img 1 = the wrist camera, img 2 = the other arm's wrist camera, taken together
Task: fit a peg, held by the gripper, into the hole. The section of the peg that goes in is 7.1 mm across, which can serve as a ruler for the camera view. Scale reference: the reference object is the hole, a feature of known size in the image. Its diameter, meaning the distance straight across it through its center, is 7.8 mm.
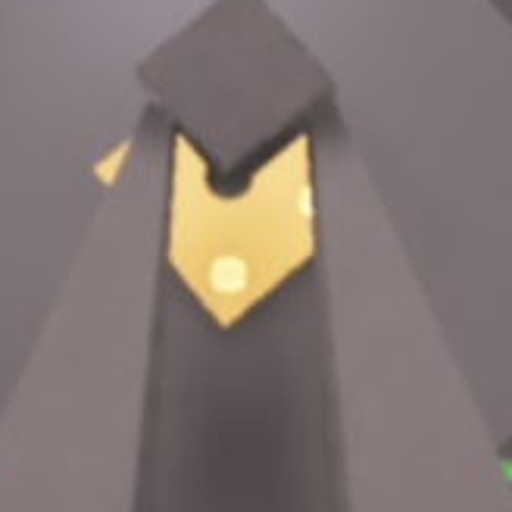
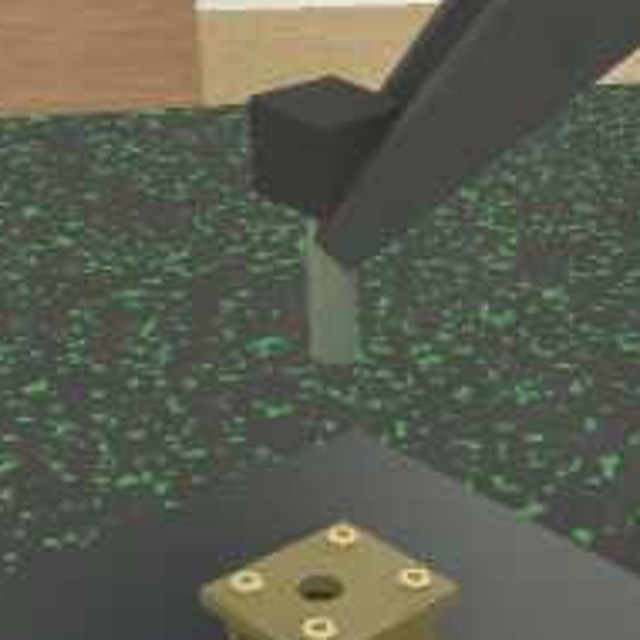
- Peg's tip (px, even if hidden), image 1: [247, 146]
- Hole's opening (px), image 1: [229, 175]
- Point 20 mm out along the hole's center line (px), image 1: [227, 150]
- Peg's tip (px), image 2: [334, 359]
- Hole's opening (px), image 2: [320, 587]
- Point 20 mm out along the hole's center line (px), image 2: [316, 481]
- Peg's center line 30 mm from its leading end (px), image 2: [330, 158]
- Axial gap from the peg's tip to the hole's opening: 39.2 mm
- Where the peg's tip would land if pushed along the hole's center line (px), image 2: [338, 577]
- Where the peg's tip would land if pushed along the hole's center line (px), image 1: [246, 195]
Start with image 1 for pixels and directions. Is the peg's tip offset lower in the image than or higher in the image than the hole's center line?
Lower
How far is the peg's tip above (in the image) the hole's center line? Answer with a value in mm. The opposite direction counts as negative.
-3.2
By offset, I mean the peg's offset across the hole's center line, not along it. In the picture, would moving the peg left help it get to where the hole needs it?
Yes
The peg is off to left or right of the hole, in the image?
Right
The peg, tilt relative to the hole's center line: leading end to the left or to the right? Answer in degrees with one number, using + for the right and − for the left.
2
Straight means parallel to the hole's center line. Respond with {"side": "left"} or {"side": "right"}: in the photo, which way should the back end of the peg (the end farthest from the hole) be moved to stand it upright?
{"side": "right"}
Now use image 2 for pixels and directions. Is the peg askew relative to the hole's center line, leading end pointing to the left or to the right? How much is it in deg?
0°
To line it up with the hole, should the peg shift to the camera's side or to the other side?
the camera's side
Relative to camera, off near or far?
Far
